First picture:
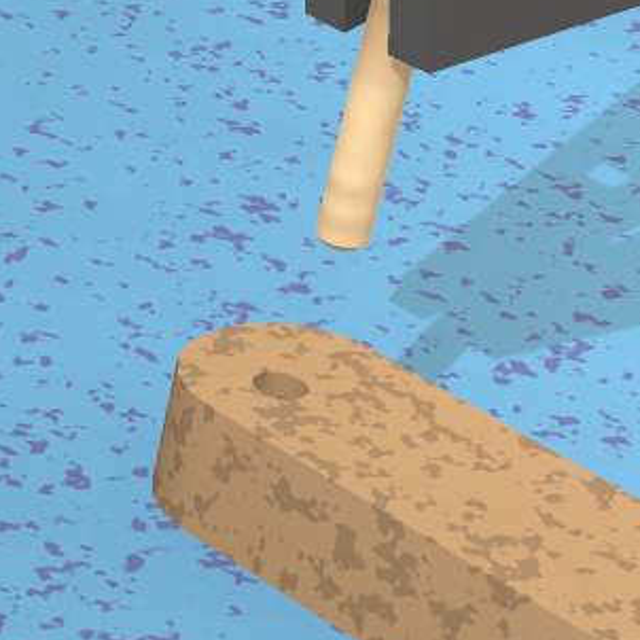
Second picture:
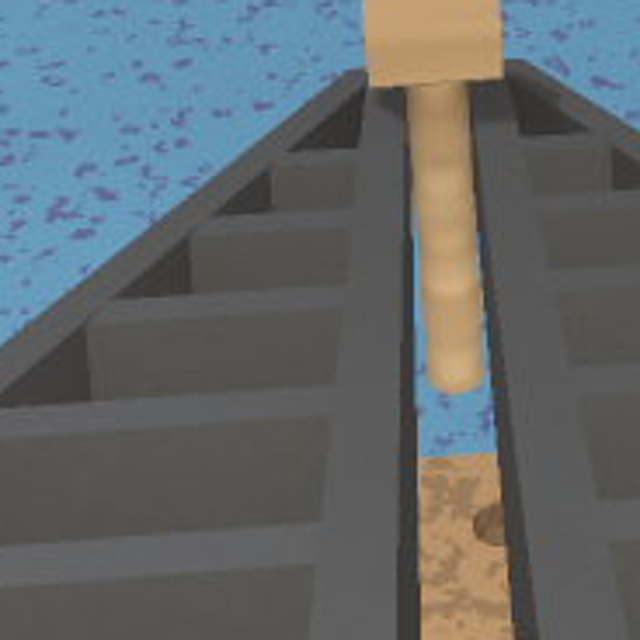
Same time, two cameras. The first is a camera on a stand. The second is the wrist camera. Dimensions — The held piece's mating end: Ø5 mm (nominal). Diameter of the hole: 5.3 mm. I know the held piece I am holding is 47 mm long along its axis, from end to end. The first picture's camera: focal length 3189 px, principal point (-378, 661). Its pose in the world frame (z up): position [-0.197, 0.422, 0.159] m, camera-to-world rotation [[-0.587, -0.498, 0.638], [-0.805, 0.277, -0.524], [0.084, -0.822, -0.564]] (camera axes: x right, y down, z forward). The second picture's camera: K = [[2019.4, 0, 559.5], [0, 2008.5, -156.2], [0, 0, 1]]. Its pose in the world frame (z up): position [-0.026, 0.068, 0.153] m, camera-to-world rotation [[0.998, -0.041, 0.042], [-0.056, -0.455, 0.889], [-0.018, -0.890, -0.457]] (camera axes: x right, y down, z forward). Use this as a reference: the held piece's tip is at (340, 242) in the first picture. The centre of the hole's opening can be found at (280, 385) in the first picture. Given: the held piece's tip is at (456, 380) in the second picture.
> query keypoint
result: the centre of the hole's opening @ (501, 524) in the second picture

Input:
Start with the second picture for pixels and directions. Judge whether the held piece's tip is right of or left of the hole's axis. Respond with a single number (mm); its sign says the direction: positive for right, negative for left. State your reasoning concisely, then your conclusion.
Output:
Bottom at (456, 380), hole at (501, 524)
Gap along the axis ≈ 17.0 mm
Pushed straight in, it lands at (464, 522)
Its miss has a component of 37.8 px left
Scale that way ≈ 10.98 px/mm
Offset = 37.8 / 10.98 = 3.4 mm
Answer: -3.4
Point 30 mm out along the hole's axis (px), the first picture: (346, 97)
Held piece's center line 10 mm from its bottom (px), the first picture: (365, 143)
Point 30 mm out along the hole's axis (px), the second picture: (491, 264)
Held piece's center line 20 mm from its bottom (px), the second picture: (443, 196)
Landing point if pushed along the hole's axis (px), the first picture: (302, 402)
